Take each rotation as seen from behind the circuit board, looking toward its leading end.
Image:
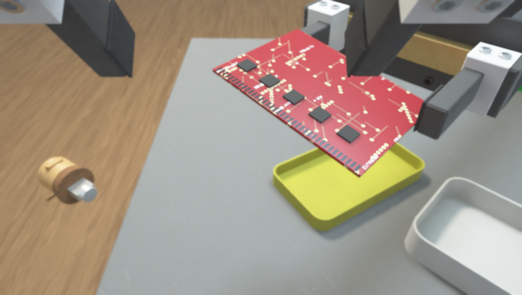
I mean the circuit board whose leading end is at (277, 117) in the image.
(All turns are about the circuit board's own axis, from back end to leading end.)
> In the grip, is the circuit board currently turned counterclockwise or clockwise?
Counterclockwise

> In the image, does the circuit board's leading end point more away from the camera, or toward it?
Toward
